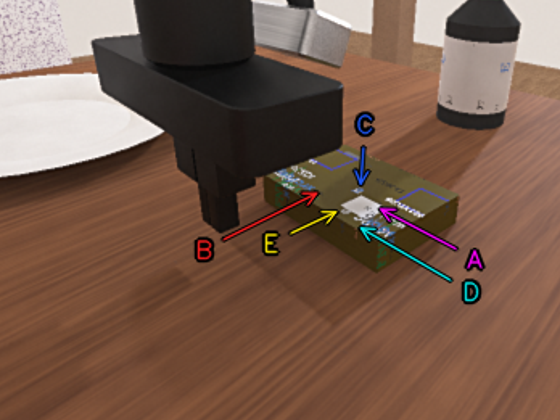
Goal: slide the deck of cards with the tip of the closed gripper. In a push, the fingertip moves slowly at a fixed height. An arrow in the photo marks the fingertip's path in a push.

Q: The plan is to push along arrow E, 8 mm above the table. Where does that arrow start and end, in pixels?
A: From (290, 233) to (335, 212)

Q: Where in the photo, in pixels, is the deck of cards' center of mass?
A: (358, 198)

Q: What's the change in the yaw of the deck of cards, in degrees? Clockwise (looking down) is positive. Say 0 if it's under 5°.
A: 0
